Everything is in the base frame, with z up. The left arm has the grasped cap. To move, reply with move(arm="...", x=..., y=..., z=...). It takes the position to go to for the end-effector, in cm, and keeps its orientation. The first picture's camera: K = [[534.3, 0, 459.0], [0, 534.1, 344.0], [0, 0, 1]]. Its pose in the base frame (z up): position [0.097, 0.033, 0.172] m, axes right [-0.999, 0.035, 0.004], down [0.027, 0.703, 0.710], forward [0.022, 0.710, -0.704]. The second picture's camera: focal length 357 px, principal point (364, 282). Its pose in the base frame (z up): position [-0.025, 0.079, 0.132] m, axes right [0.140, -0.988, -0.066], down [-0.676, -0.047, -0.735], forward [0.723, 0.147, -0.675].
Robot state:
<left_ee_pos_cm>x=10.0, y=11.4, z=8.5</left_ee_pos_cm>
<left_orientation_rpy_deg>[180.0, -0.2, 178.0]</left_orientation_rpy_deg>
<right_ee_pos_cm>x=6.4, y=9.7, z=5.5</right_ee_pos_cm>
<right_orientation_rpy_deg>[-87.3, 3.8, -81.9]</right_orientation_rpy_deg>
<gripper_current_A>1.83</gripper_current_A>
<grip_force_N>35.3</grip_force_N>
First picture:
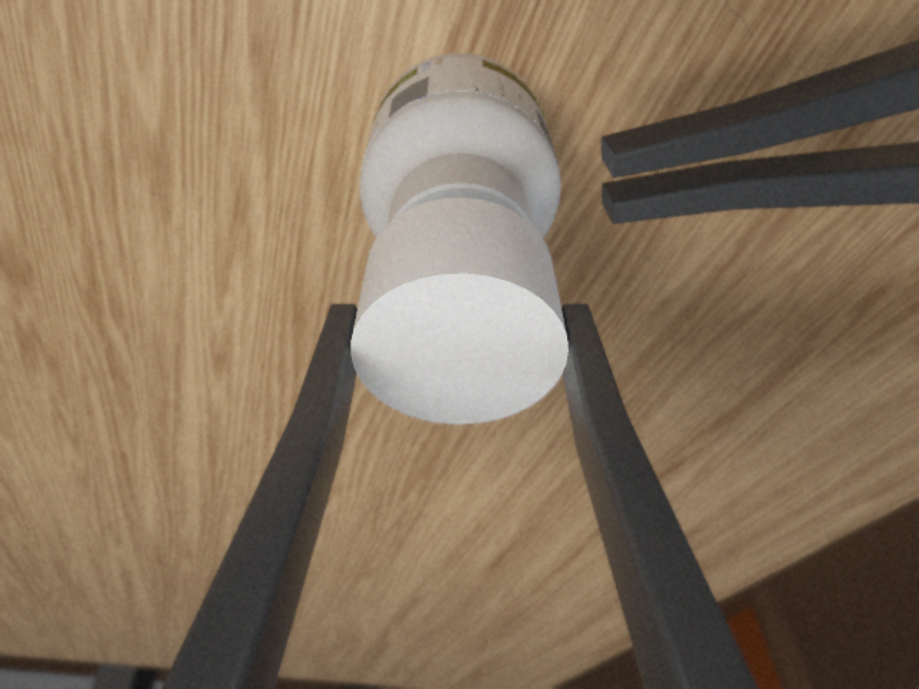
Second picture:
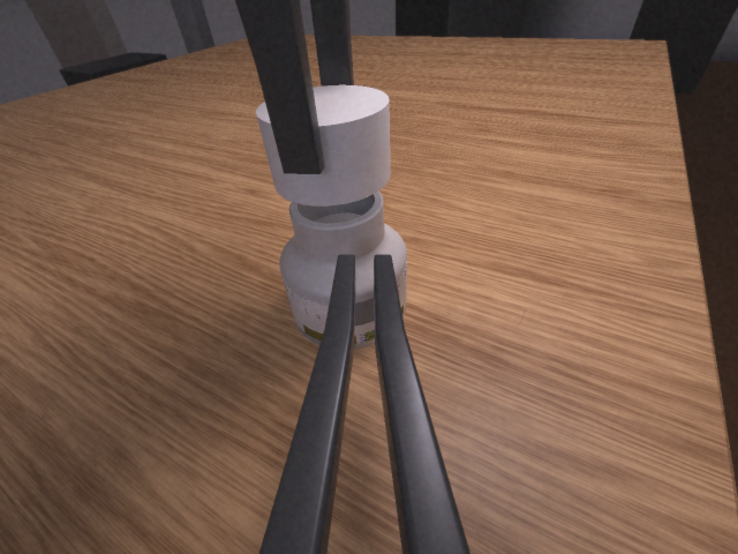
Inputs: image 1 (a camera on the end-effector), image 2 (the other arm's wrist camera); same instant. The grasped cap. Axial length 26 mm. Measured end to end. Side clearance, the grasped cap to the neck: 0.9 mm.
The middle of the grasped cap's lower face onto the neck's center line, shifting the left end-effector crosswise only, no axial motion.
move(arm="left", x=10.0, y=11.4, z=8.5)
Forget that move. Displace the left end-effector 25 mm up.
move(arm="left", x=10.0, y=11.4, z=11.0)
